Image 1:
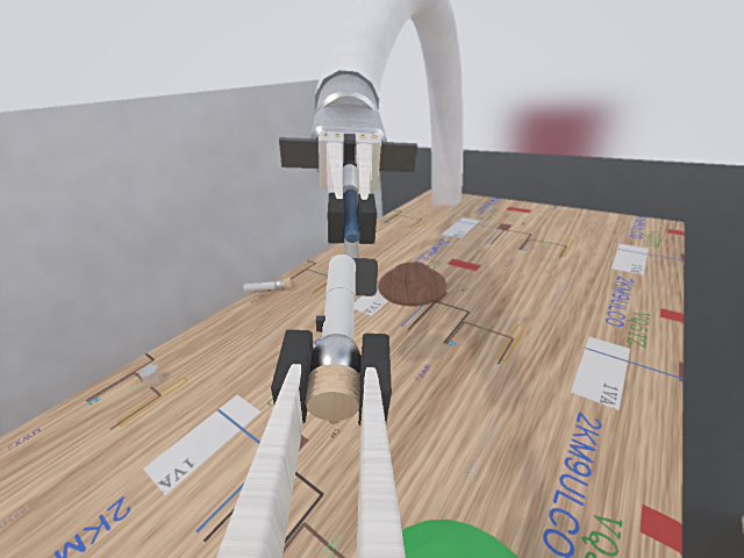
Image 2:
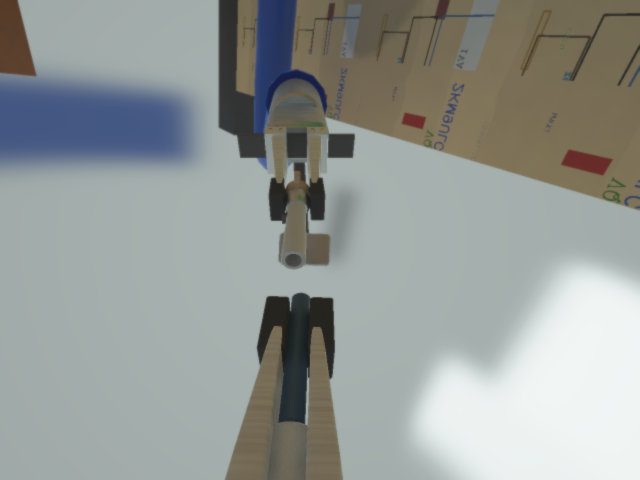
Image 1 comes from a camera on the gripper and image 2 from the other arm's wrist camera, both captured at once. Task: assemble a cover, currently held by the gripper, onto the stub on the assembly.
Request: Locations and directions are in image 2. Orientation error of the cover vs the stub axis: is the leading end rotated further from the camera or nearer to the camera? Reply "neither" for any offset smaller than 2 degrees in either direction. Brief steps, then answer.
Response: Leading end at (293, 260)
50 mm back along its center line: (296, 207)
If it were straight, that would be at (299, 206)
The difference has a component of 1.5 px further from the camera
At about 1.4 px/mm, that's 1.5 / 1.4 = 1.1 mm
Its tail end leans asin(1.1 / 50) = 1° that way, so its leading end points nearer to the camera
So: neither
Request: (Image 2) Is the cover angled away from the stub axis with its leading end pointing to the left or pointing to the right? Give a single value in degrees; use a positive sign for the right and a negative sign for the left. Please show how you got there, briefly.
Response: Leading end at (293, 260)
50 mm back along its center line: (296, 207)
If it were straight, that would be at (299, 206)
The difference has a component of 3.0 px to the left
At about 1.64 px/mm, that's 3.0 / 1.64 = 1.8 mm
Its tail end leans asin(1.8 / 50) = 2° that way, so its leading end points to the right
So: 2
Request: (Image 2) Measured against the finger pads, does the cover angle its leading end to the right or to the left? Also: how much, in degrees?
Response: 2 degrees left
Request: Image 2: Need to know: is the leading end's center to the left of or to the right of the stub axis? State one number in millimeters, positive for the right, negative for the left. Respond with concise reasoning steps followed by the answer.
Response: Leading end at (293, 260), stub at (301, 296)
Gap along the axis ≈ 23.4 mm
Pushed straight on, it lands at (289, 297)
Its miss has a component of 12.0 px to the left
Scale that way ≈ 2.39 px/mm
Offset = 12.0 / 2.39 = 5.0 mm
So: -5.0
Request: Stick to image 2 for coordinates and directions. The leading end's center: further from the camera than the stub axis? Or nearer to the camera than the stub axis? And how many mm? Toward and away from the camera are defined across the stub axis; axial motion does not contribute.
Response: 1.0 mm further
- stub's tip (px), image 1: (352, 238)
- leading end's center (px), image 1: (342, 264)
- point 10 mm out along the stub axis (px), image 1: (352, 249)
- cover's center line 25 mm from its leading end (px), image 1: (340, 301)
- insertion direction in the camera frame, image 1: [-0.06, -0.64, 0.77]
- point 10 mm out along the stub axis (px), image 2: (302, 279)
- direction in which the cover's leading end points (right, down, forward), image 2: [0.03, 0.59, -0.80]
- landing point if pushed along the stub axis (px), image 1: (342, 237)
